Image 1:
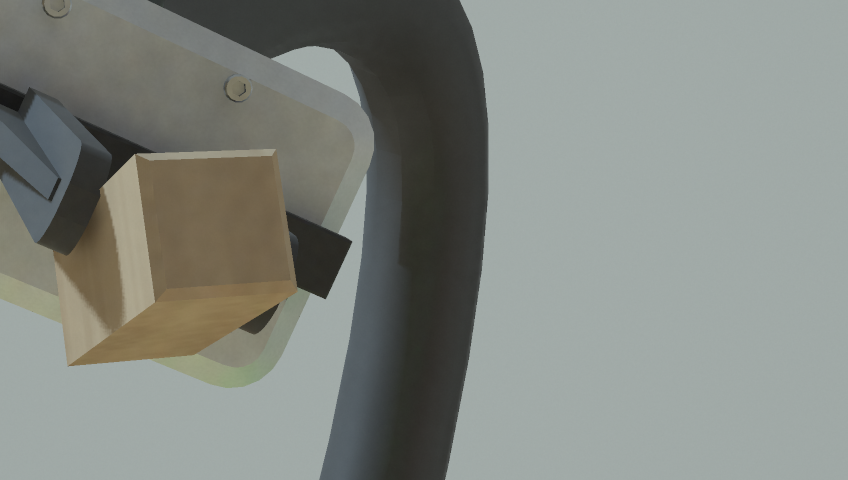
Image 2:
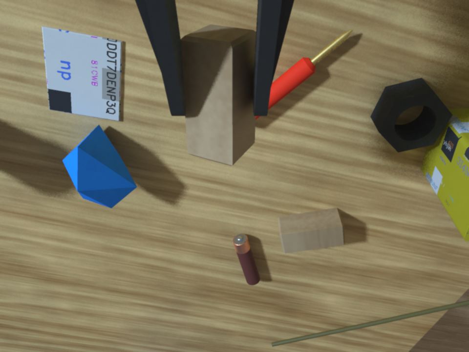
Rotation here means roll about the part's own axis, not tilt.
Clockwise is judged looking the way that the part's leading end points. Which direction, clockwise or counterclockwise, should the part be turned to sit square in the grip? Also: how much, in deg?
counterclockwise, 27°
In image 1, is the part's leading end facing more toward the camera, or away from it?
toward
